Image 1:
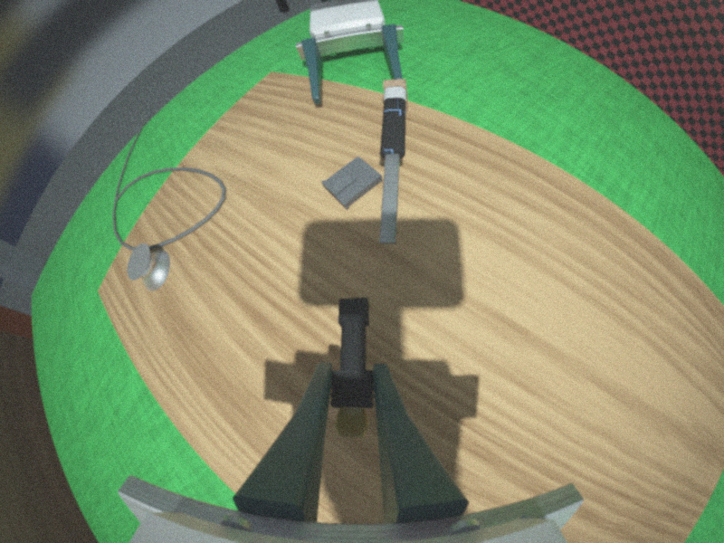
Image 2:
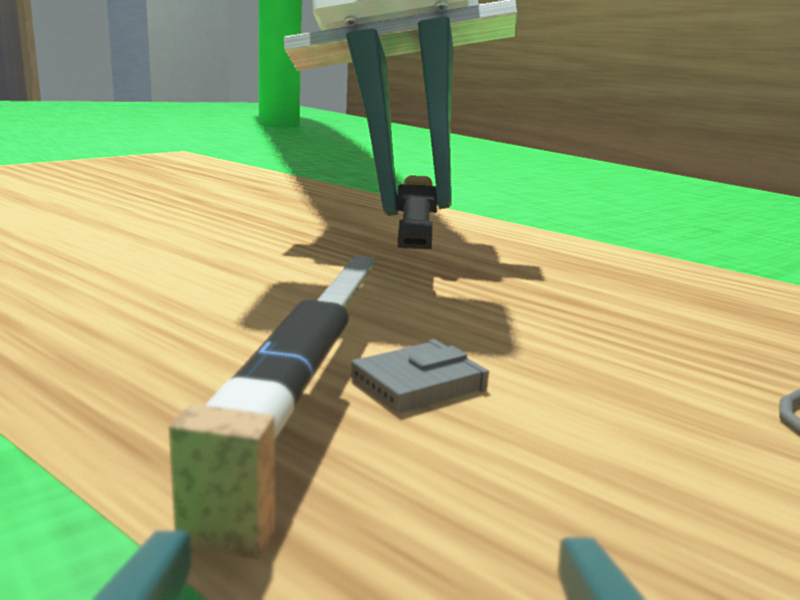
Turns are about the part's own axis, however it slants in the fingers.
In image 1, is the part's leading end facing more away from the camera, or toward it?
Away
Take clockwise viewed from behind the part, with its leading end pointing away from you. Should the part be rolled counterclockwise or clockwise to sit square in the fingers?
Clockwise
